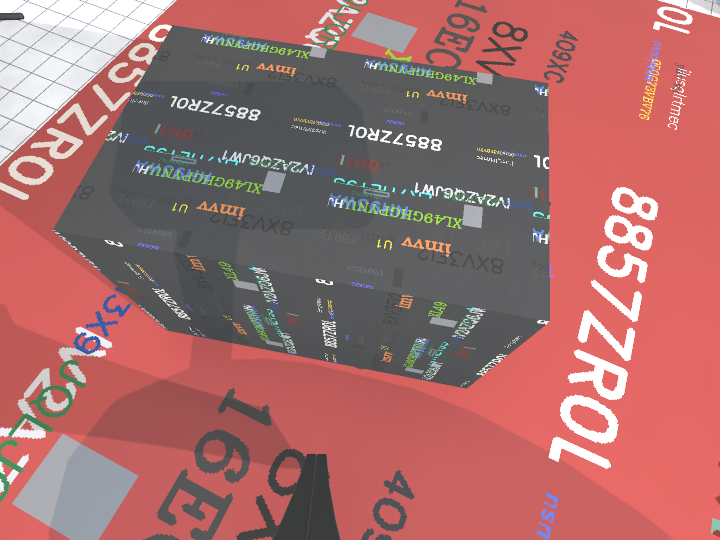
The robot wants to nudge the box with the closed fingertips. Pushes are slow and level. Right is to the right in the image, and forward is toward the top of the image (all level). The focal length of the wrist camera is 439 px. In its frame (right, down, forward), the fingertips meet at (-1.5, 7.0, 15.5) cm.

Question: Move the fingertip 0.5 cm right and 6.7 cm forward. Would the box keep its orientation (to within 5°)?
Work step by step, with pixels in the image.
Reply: The push goes from (316, 468) to (334, 293).
In the image, it goes mostly up.
The center of mass is at (332, 223). Projected to the push's height, it's at (334, 262).
The push's line passes through the center of mass.
Pushing up, through the center of mass, slides it with almost no turn.
Answer: Yes.

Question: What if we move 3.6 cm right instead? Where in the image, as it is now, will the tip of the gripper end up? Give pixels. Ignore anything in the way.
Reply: (417, 468)
